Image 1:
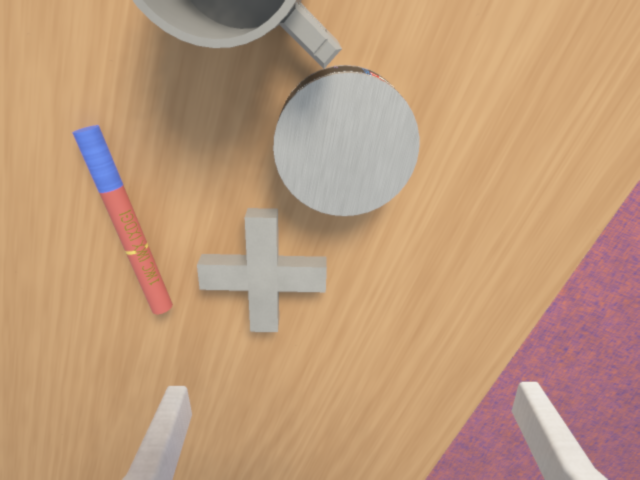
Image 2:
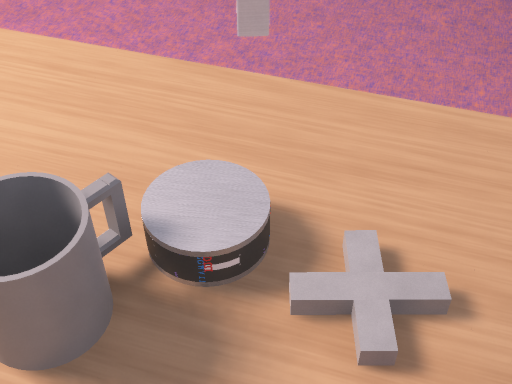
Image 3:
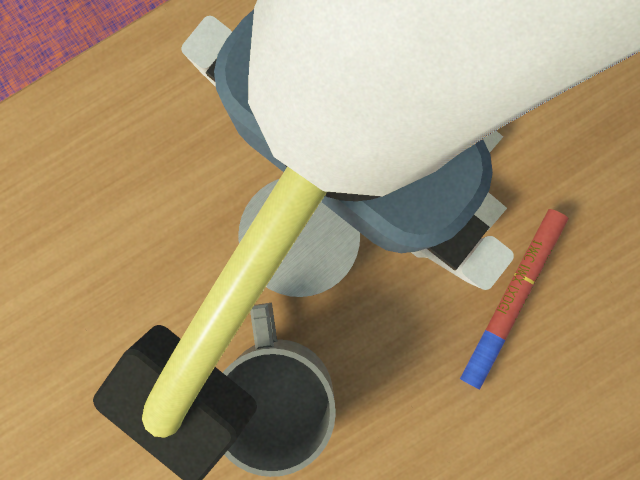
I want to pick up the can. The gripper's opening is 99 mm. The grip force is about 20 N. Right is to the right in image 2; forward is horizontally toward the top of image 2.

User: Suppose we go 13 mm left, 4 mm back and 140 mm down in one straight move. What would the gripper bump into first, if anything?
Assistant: Nothing
